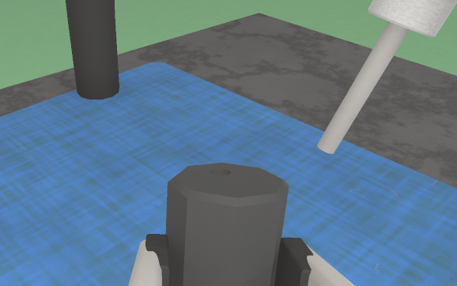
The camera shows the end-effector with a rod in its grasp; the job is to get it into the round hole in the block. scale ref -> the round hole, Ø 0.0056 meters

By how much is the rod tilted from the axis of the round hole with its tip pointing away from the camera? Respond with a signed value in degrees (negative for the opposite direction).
6
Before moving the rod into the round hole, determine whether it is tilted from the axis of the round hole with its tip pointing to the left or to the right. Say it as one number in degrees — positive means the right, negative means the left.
-19
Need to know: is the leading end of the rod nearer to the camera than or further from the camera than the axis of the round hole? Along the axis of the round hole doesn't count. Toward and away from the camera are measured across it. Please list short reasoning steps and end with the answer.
Tip at (325, 149), round hole at (220, 171)
Gap along the axis ≈ 3.8 mm
Pushed straight in, it lands at (323, 161)
Its miss has a component of 20.0 px further from the camera
Scale that way ≈ 1.02 px/mm
Offset = 20.0 / 1.02 = 19.6 mm
Answer: Further
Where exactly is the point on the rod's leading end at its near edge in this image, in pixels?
(325, 152)
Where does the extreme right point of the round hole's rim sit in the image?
(231, 173)
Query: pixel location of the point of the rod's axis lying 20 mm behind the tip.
(364, 83)
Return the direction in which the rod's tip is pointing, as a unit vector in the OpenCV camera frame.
[-0.30, 0.79, 0.54]
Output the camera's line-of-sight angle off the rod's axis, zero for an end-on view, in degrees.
73°
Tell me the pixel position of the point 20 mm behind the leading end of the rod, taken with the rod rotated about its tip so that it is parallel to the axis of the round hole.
(338, 76)
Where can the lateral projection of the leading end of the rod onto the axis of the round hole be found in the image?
(221, 158)
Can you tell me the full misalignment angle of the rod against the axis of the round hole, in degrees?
20°
